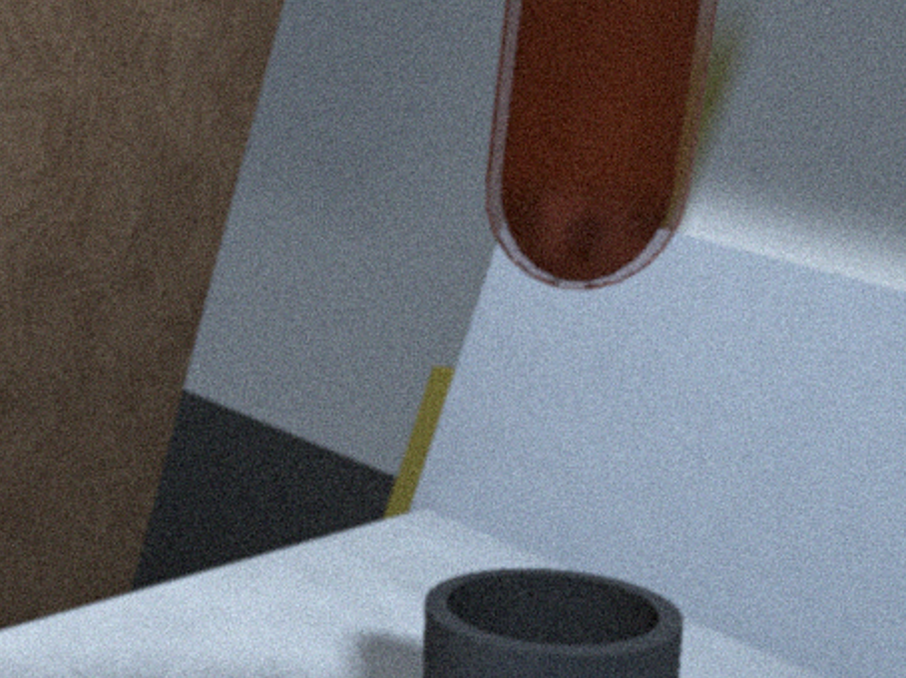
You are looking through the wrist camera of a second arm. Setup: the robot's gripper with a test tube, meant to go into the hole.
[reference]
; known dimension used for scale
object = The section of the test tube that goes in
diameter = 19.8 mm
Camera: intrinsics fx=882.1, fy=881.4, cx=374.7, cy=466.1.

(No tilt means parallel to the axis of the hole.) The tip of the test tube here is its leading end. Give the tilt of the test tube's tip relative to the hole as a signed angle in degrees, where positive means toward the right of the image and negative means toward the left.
-4°

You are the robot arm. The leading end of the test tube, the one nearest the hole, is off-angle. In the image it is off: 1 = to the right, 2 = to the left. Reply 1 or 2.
2

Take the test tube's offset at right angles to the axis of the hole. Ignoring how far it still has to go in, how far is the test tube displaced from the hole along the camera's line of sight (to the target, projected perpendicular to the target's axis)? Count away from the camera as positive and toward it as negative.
+10 mm

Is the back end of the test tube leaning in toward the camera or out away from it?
away

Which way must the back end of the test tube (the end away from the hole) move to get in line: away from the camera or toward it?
Toward it
